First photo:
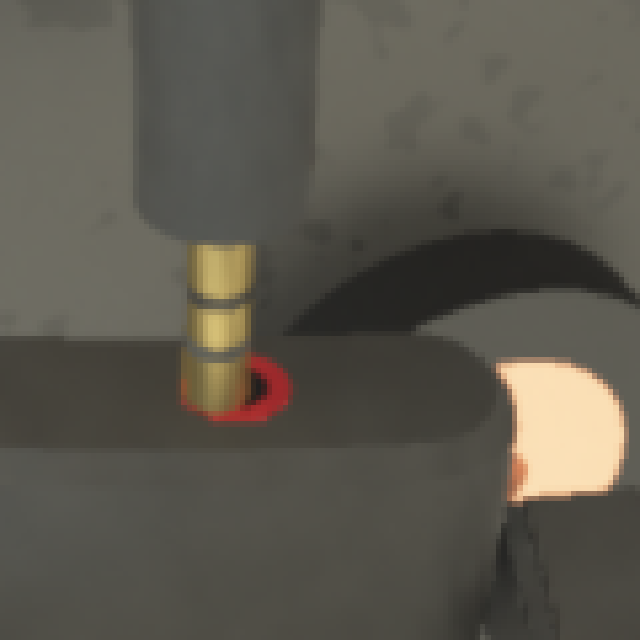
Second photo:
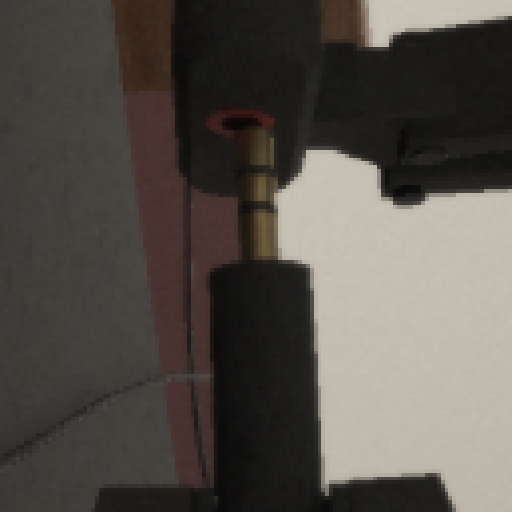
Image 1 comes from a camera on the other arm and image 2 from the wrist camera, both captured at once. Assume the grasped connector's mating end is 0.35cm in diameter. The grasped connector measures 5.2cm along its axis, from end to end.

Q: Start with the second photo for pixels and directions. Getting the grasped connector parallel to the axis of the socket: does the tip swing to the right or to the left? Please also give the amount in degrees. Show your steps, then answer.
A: Tip at (253, 130)
30 mm back along its center line: (268, 450)
If it were straight, that would be at (254, 450)
The difference has a component of 13.3 px to the right
At about 12.02 px/mm, that's 13.3 / 12.02 = 1.1 mm
Its rear end leans asin(1.1 / 30) = 2° that way, so its tip points to the left
Final answer: 2 deg right
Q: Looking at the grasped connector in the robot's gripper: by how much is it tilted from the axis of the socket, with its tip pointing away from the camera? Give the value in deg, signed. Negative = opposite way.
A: 0
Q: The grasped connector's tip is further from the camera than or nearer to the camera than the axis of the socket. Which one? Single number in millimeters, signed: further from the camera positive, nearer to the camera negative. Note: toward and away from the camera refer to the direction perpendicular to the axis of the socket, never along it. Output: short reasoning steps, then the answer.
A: The second photo: tip at (253, 130), socket at (240, 123)
The first photo: tip at (215, 398), socket at (235, 387)
Let g be the gap along the axis, d the offset away from the second photo's camera, and s the offset to the right in the second photo
s ≈ 1.2 mm
In the second photo it looks 0.6 mm out along the axis: 0.92 g + 0.4 d = 0.6
In the first photo it looks -1.1 mm across the axis (right is positive): -1.0 d + 0.1 s = -1.1
Solving: g = 0.1 mm, d = 1.2 mm
Final answer: +1.2
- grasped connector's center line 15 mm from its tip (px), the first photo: (222, 178)
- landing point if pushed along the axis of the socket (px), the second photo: (253, 128)
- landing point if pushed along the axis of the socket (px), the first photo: (215, 401)
